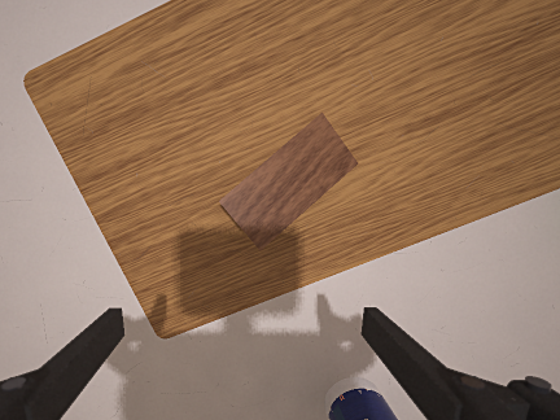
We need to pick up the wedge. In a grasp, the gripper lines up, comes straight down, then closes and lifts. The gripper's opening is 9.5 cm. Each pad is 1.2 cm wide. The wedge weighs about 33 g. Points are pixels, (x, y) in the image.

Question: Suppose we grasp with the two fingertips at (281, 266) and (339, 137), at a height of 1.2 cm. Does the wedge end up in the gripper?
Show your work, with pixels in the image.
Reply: Way in: clear.
The fingers overlap it by 0.6 cm from their tips.
They meet a corner or a slope.
That's too steep for friction to hold.
Answer: No.
